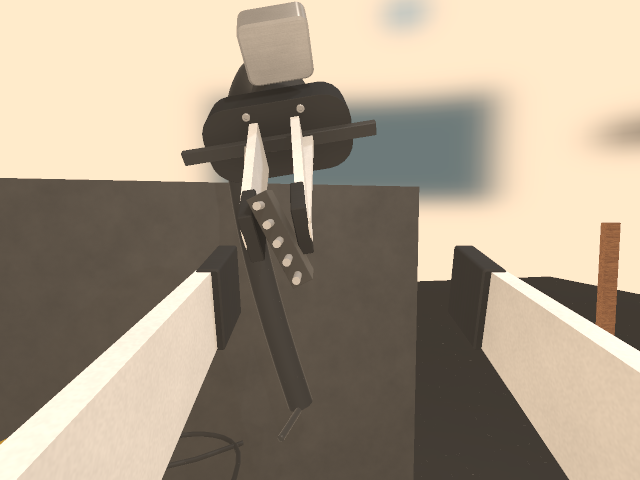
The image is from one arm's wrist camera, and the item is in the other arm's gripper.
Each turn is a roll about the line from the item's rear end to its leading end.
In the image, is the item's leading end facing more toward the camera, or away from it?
toward

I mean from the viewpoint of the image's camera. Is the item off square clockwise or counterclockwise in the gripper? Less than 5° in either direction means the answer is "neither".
counterclockwise

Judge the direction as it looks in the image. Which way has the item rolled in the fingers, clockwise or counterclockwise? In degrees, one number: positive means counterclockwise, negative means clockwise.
18.0

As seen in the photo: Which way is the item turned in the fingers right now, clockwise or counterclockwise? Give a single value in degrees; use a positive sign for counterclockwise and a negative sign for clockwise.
18.0

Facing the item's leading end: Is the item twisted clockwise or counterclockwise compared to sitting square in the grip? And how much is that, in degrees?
18.0° counterclockwise
